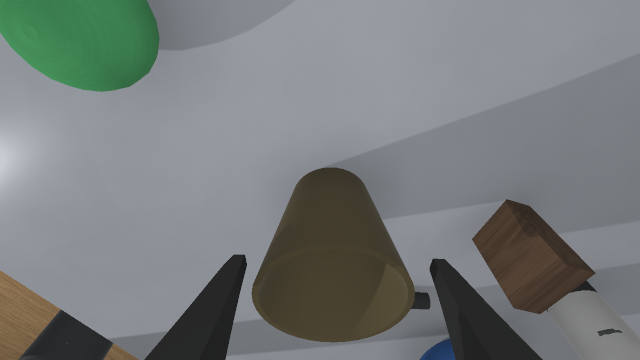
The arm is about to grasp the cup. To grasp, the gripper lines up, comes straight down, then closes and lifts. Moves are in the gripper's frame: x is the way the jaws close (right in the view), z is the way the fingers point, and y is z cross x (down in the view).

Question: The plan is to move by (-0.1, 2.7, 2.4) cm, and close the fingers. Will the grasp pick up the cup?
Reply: Yes
